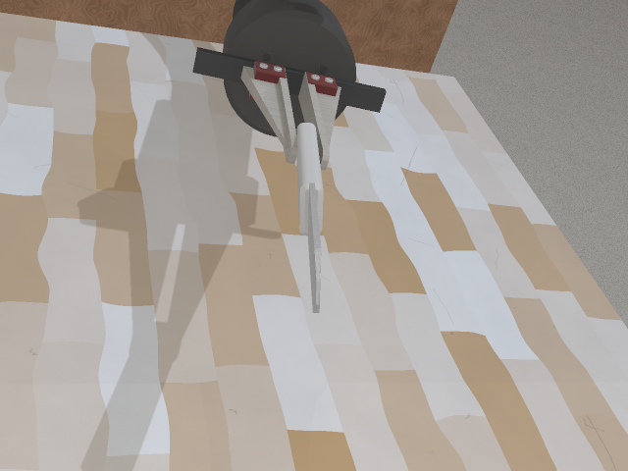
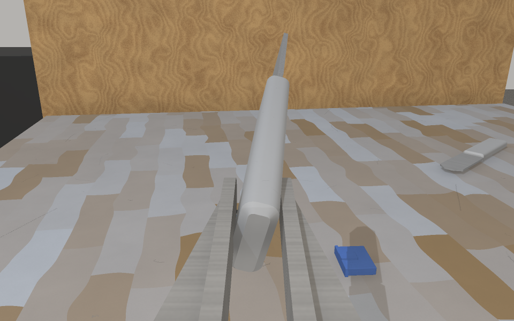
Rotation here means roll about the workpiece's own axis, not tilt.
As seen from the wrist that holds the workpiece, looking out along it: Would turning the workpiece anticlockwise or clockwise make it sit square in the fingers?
Anticlockwise
